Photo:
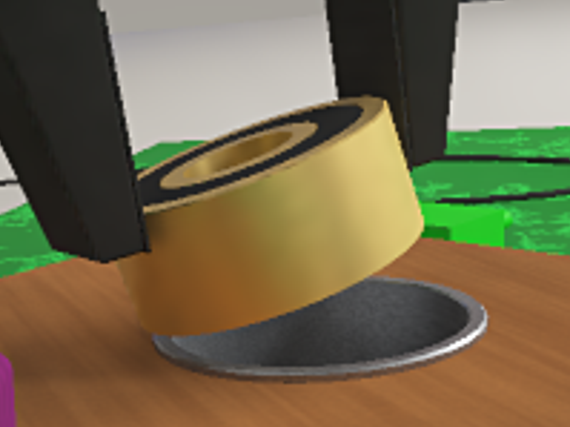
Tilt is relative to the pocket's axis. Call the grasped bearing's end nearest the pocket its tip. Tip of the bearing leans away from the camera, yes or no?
Yes

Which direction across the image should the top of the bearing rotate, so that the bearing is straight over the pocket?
Right

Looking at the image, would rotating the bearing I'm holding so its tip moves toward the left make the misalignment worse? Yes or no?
No

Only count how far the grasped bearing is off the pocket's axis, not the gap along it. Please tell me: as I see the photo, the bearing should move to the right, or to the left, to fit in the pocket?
To the right

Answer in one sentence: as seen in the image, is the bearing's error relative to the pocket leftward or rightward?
Its error is leftward.
